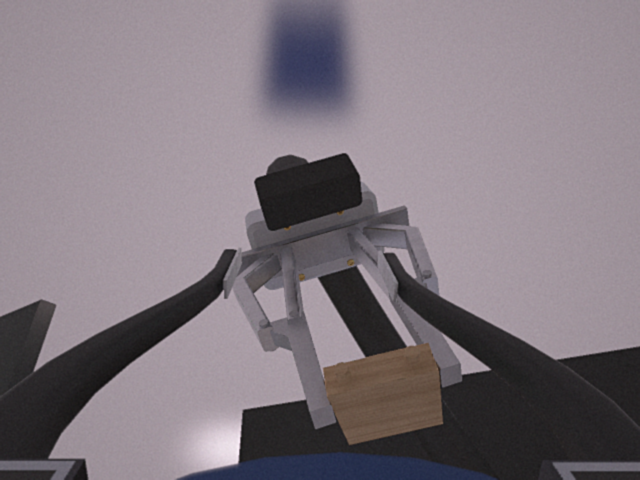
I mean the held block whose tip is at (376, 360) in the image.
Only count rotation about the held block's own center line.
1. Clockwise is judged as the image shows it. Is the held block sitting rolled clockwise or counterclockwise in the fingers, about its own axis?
clockwise
